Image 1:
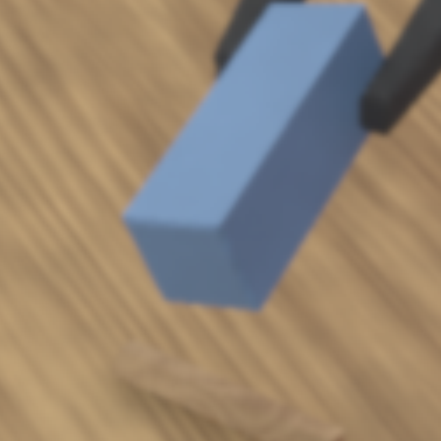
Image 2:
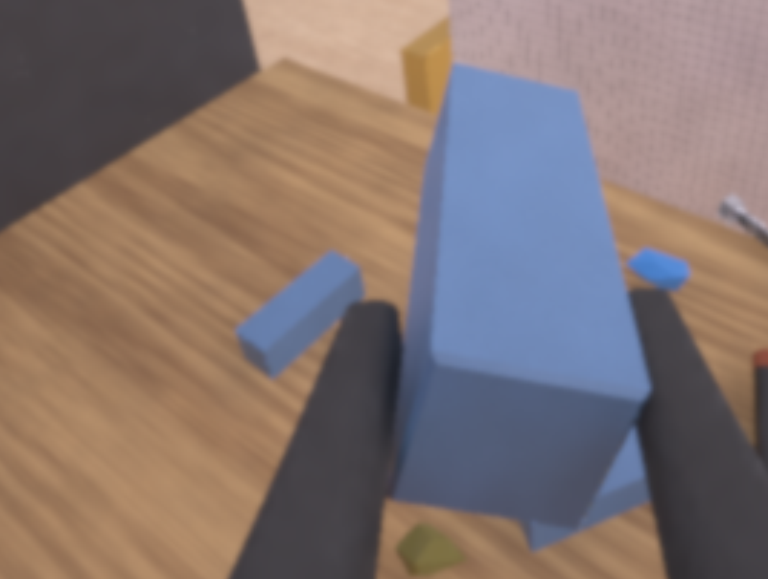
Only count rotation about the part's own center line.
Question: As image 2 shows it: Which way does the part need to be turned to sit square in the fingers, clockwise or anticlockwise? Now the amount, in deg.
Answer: anticlockwise, 18 degrees
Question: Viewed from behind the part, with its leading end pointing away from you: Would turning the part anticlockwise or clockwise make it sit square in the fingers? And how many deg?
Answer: anticlockwise, 18 degrees
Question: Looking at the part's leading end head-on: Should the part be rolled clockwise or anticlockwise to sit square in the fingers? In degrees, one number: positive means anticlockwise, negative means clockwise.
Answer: -18
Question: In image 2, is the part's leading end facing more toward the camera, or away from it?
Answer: away
